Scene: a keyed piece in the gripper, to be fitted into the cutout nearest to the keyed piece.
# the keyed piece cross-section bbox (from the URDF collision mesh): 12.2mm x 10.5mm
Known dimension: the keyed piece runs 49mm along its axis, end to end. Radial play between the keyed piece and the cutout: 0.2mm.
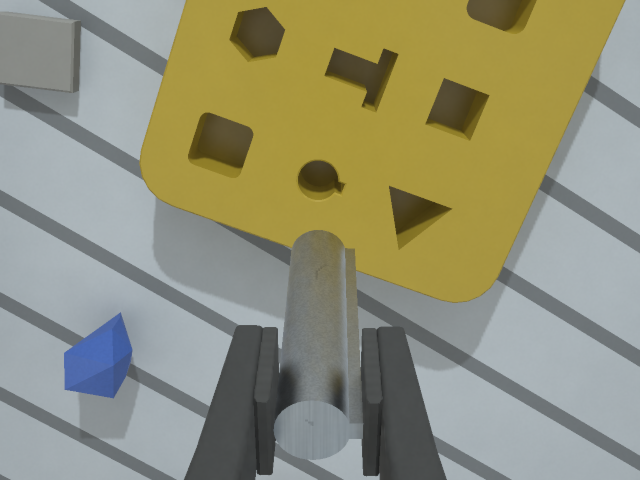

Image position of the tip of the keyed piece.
x=318, y=254

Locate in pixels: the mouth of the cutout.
x=318, y=180

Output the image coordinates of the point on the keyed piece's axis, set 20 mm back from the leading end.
x=316, y=312

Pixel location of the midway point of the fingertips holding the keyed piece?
x=319, y=363

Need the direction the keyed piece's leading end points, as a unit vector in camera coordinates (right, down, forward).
[0.01, -0.47, 0.88]

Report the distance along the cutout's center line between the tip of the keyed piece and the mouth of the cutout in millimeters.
Can't tell exactly from nearly end-on: probably 49 to 71 mm. A look from the side would help.

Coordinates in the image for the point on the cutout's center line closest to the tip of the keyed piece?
x=311, y=255

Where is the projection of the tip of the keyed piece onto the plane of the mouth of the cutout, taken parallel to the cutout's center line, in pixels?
x=323, y=179

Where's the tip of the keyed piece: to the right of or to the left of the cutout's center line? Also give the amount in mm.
1.3 mm right

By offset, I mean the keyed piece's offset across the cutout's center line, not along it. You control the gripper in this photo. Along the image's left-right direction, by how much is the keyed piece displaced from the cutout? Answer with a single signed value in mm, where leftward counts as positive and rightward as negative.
-1.3 mm

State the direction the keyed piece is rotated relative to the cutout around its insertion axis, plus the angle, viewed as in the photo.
counterclockwise, 20°

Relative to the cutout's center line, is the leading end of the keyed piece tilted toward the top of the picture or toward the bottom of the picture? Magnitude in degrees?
11 deg up

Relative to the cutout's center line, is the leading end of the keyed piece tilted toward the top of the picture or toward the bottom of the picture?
up
